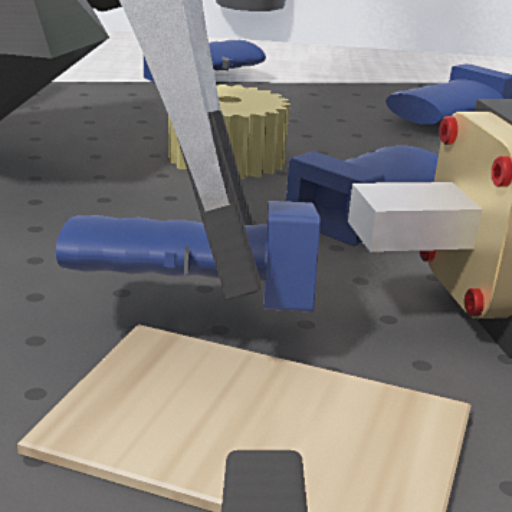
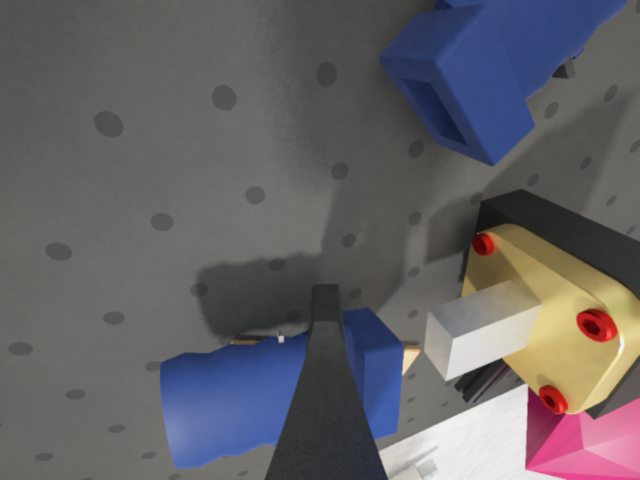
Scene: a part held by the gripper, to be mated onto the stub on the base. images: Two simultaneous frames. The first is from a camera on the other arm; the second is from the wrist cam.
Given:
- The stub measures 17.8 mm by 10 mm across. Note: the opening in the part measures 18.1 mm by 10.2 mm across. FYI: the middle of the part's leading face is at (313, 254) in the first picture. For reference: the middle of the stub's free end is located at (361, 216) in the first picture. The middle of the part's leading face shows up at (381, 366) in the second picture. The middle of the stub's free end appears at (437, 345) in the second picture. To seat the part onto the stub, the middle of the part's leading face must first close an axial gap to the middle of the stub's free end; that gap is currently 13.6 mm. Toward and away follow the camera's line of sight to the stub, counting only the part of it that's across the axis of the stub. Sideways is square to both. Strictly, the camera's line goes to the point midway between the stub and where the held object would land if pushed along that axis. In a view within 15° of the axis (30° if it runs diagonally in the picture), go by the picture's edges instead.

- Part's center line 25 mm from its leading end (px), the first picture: (203, 248)
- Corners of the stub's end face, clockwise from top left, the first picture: (352, 183), (375, 211), (370, 251), (348, 221)
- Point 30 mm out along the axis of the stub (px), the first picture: (236, 219)
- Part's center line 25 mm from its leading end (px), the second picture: (296, 386)
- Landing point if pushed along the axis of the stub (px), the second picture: (423, 349)
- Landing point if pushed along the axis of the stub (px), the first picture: (369, 253)
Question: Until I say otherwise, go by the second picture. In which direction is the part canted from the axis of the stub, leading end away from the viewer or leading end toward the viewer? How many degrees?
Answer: 10 degrees away
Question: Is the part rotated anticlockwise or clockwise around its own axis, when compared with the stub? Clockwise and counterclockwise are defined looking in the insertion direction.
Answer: Anticlockwise
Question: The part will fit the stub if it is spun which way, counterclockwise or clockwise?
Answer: clockwise
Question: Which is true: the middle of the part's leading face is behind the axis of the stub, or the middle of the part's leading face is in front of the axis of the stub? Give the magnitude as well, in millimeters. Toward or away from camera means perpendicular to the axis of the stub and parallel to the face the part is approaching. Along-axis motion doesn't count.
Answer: 10.4 mm behind
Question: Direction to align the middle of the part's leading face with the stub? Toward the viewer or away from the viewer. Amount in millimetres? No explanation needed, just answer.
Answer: 10.4 mm toward
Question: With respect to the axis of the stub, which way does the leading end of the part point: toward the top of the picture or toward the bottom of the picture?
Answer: Down
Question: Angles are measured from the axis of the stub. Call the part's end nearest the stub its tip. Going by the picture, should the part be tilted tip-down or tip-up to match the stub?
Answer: tip-up
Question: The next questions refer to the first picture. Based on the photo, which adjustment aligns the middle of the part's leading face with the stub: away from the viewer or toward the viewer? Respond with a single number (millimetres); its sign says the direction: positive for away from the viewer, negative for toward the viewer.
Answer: 5.9
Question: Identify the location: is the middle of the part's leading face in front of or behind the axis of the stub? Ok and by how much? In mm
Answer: 5.9 mm in front
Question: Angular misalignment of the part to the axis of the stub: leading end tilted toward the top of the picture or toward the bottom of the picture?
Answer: Down
